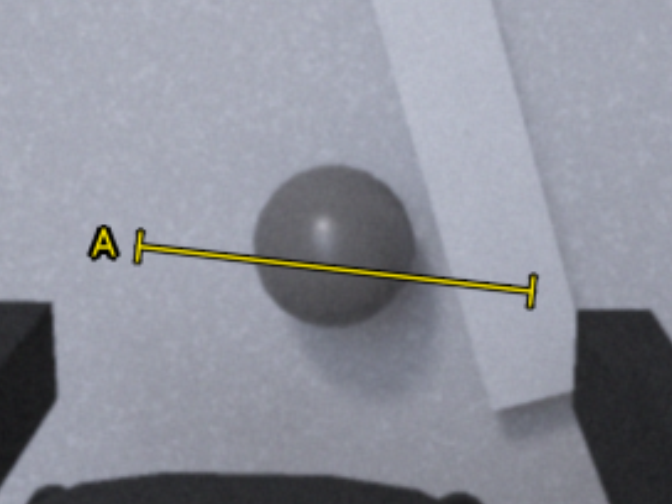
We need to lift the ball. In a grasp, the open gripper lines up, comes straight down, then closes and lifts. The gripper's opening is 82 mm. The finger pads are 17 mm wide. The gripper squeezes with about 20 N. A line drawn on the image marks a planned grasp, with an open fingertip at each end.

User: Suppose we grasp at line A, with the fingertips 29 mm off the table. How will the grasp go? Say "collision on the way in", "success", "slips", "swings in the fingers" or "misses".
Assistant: slips
